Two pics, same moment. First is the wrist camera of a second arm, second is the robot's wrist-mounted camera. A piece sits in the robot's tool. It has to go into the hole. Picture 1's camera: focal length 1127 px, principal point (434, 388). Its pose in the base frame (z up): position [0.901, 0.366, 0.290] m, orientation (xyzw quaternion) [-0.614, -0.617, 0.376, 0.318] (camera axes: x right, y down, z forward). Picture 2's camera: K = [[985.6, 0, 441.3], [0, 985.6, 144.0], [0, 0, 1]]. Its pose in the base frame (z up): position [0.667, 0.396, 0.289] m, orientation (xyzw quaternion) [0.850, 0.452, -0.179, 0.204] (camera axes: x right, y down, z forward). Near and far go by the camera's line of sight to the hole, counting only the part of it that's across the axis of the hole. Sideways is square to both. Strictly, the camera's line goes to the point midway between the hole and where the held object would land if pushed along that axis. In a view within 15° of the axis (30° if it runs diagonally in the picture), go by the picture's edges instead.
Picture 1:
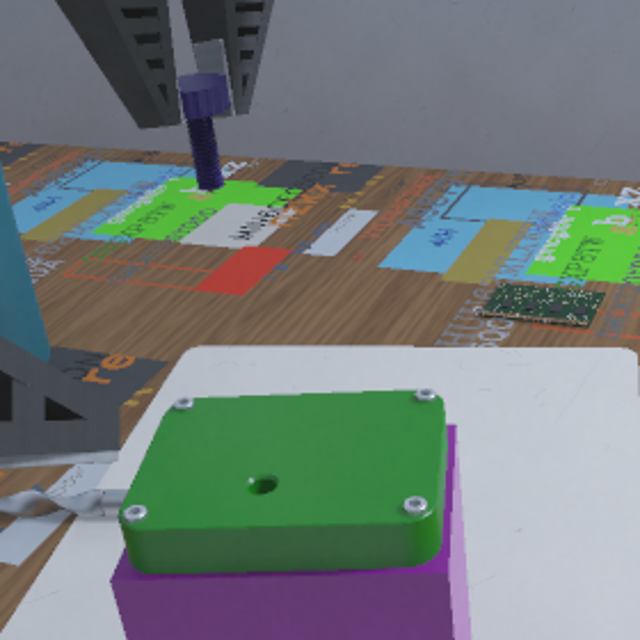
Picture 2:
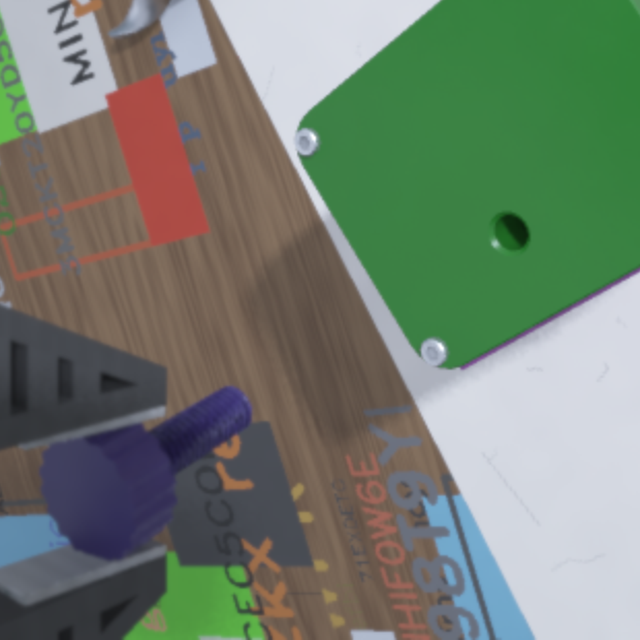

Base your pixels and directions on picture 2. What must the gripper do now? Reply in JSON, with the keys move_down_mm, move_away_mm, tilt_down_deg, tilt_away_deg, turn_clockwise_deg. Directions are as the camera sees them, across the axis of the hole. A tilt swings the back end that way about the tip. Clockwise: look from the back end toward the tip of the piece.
{"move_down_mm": -0.7, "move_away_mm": 1.1, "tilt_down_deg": 0, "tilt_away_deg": 0, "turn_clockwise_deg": 0}
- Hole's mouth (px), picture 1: (261, 484)
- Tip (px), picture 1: (211, 186)
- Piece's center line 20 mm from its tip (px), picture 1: (195, 97)
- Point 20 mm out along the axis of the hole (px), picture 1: (250, 419)
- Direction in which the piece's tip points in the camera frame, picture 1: [0.07, 0.85, 0.51]
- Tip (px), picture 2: (235, 407)
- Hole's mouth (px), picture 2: (509, 233)
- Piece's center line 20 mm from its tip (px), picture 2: (110, 484)
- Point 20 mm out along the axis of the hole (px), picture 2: (461, 263)
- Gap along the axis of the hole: 82 mm
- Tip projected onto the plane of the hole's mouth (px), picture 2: (515, 234)
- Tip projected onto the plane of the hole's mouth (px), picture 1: (265, 485)
